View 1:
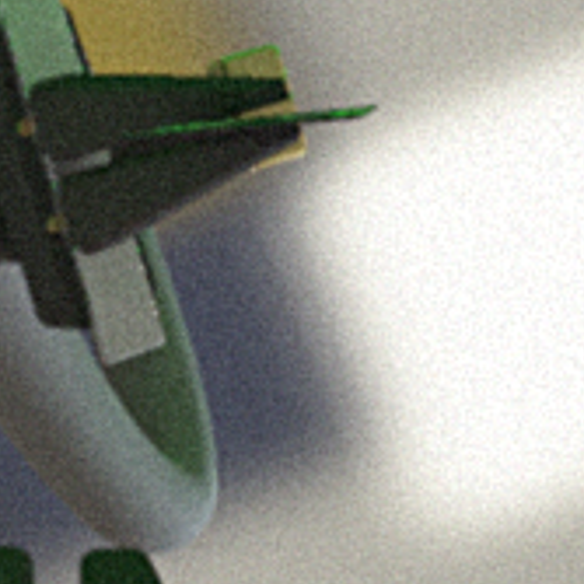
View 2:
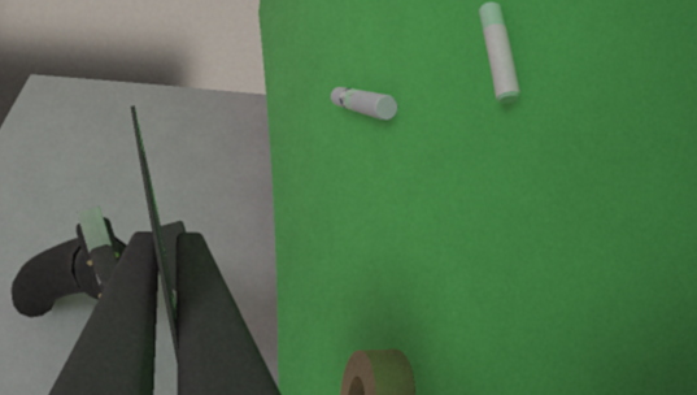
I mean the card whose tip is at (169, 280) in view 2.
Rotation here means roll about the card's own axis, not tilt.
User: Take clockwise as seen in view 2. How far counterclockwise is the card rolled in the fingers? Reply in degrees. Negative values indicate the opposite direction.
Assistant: 11
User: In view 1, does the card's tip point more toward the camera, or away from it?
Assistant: Toward
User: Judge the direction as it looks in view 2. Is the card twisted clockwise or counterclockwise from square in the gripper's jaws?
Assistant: Counterclockwise
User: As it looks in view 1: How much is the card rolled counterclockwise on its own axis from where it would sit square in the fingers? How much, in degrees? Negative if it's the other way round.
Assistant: -11
